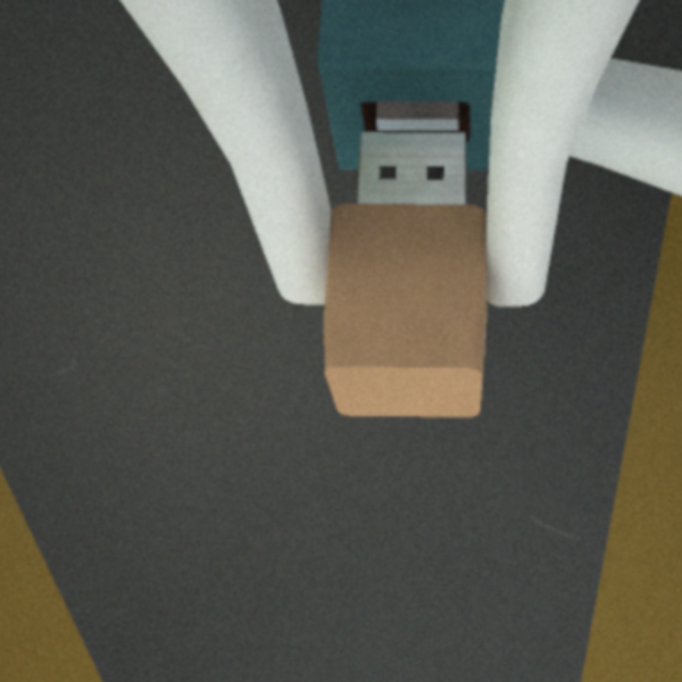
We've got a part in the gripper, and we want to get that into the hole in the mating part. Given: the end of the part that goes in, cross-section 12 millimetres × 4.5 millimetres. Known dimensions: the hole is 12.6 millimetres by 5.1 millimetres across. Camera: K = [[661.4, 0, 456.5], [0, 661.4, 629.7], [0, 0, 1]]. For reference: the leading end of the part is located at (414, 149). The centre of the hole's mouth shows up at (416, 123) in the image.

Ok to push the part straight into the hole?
Yes. It's lined up and straight, so push it straight in.
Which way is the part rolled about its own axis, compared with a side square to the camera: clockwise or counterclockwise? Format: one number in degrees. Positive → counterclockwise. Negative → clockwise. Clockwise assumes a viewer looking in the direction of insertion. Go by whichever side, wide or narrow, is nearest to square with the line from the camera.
6
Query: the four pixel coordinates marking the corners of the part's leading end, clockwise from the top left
(359, 130), (466, 131), (466, 167), (365, 166)
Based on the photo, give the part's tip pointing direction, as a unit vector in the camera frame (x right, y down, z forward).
[0.02, -0.98, 0.21]
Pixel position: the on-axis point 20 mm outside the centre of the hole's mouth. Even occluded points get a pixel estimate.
(411, 270)
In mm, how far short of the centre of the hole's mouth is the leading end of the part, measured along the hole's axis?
4 mm
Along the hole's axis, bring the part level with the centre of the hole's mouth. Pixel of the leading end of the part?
(415, 121)
